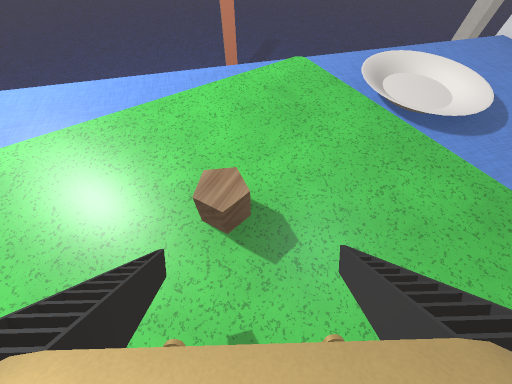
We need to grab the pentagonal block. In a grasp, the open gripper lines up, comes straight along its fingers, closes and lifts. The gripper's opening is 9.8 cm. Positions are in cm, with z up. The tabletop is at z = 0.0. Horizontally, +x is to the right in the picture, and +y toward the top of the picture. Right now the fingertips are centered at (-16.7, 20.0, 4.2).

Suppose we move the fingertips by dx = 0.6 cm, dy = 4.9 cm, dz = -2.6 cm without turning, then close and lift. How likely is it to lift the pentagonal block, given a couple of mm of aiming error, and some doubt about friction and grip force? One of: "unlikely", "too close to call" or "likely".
too close to call
